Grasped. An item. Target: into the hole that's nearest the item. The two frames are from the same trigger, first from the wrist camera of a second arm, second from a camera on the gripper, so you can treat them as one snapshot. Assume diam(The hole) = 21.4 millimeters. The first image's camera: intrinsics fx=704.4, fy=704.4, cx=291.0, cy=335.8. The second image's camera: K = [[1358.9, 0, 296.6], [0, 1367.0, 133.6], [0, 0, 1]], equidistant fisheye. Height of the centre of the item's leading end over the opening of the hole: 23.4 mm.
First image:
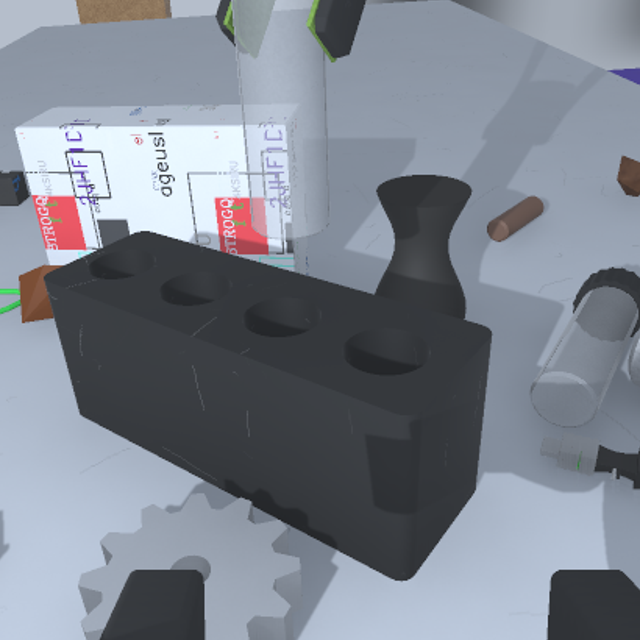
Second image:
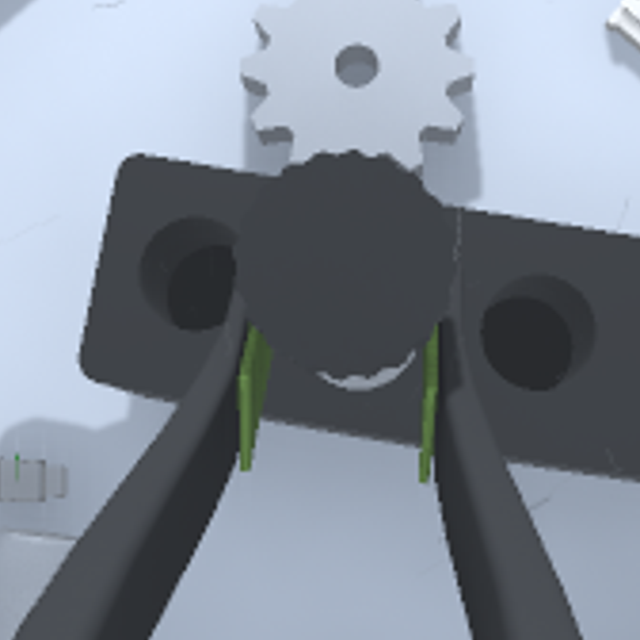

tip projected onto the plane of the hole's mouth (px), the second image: (362, 341)
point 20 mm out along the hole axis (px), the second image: (364, 289)

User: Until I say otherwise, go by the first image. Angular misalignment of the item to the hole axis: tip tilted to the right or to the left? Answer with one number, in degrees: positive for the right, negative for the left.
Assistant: 0

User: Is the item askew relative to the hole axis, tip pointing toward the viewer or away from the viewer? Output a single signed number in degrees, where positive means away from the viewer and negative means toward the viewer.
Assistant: 0

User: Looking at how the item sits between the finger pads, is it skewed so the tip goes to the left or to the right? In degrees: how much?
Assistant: 0 deg

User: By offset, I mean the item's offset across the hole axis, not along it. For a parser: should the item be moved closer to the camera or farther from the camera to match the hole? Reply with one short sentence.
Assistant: It should be moved closer to the camera.
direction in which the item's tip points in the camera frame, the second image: [0.07, 0.24, 0.97]
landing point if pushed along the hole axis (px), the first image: (296, 305)
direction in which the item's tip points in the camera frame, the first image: [0.06, 0.85, 0.52]
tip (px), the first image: (291, 225)

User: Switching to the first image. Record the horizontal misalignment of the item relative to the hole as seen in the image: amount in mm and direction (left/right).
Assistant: 4.0 mm right

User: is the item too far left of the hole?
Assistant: no
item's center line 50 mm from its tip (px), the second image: (350, 288)
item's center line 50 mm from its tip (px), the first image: (278, 14)
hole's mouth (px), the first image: (282, 316)
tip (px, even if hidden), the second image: (359, 328)
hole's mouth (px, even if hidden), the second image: (366, 303)

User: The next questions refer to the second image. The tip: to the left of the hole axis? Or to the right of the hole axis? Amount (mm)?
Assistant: left, 0.8 mm
